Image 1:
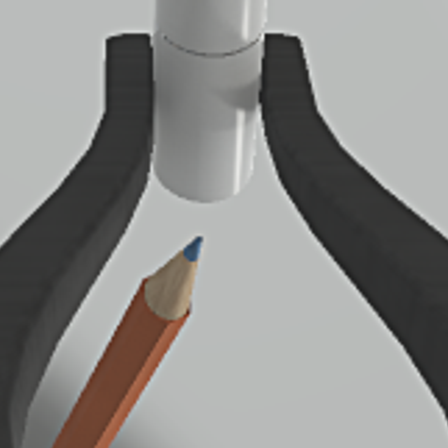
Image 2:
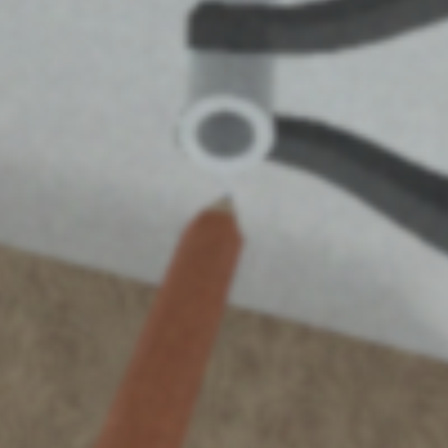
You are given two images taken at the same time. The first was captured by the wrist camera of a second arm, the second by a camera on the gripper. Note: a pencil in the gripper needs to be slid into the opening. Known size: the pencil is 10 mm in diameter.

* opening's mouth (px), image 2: [225, 135]

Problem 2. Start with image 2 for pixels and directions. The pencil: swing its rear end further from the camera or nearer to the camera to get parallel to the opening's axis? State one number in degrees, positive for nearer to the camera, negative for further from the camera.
-16.5
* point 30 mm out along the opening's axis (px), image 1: [195, 279]

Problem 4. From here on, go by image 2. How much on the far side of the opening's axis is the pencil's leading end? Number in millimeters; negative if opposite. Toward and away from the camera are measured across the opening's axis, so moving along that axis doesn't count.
0.1
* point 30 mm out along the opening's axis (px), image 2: [214, 241]
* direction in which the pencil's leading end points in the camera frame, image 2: [0.27, -0.34, 0.90]
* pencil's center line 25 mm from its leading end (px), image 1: [155, 314]
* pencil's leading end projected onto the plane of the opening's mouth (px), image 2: [233, 136]
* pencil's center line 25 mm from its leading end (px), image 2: [208, 251]
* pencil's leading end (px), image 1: [199, 238]
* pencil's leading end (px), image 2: [228, 195]
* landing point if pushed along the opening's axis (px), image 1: [203, 167]
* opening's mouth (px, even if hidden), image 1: [202, 160]

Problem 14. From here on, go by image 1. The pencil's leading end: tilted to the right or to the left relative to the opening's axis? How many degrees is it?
16.9° right
